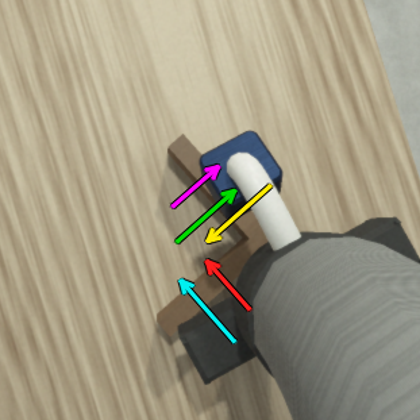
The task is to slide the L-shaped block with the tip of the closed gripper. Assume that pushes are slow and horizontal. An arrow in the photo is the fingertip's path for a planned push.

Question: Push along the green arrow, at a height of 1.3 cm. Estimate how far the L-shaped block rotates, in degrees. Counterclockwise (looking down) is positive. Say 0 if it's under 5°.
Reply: -13
